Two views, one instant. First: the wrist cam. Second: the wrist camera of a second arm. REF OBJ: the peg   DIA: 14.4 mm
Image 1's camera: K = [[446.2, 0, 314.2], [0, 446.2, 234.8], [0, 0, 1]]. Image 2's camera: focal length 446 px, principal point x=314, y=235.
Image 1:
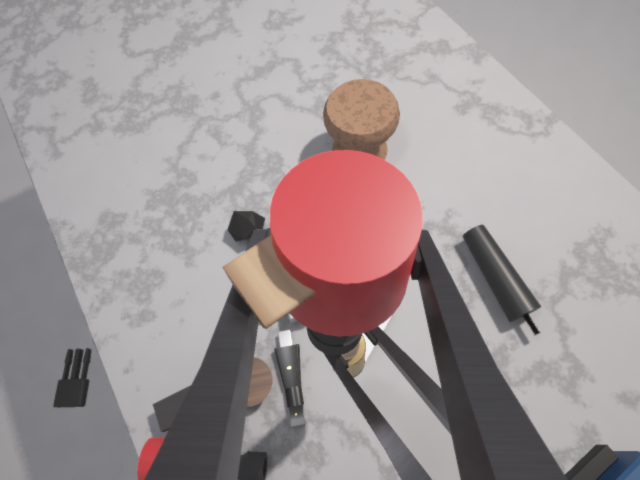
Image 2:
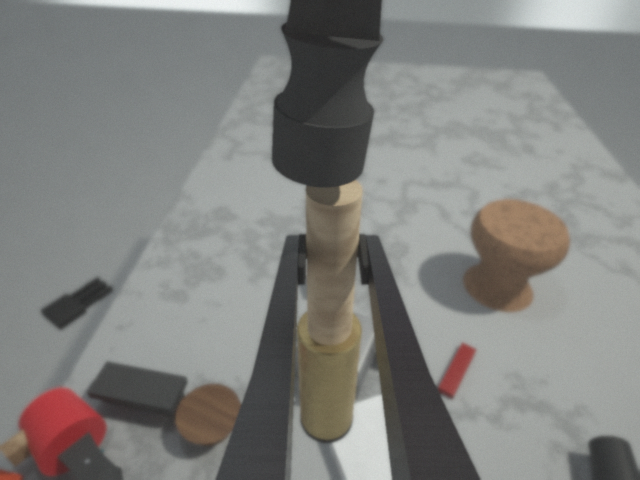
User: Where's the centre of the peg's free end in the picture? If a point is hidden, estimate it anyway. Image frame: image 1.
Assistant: x=342, y=323
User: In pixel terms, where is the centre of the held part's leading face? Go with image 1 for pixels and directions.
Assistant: x=334, y=327
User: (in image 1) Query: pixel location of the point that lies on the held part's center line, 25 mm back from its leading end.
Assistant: x=336, y=307
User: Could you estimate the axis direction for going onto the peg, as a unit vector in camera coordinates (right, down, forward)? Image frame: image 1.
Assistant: [0.09, 0.39, 0.91]
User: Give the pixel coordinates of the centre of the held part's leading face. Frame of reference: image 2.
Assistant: x=317, y=162
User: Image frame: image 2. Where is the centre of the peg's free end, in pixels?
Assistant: x=333, y=189
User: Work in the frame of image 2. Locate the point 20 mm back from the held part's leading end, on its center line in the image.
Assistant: x=327, y=79
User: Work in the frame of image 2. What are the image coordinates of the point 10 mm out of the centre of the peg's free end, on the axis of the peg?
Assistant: x=335, y=153
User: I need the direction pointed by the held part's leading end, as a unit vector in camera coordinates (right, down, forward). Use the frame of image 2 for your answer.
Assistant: [-0.09, 0.77, 0.63]
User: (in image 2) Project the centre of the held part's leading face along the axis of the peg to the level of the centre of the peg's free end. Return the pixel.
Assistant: x=317, y=190
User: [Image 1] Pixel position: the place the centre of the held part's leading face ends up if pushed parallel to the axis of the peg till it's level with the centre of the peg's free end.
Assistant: x=335, y=331
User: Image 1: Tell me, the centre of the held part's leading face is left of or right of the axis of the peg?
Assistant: Left
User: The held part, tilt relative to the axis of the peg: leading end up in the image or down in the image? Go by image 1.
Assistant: Down
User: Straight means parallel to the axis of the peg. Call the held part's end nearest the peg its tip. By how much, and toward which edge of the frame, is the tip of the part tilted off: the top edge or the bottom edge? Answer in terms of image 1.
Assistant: 3° toward the bottom edge
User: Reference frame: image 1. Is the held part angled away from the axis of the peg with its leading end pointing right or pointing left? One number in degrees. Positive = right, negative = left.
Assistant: -4
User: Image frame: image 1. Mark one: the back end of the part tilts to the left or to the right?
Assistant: right
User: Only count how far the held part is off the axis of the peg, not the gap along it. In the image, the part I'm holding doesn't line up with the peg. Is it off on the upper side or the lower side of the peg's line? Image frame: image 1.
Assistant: lower
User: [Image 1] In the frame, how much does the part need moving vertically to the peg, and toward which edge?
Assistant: 3.0 mm, toward the top edge
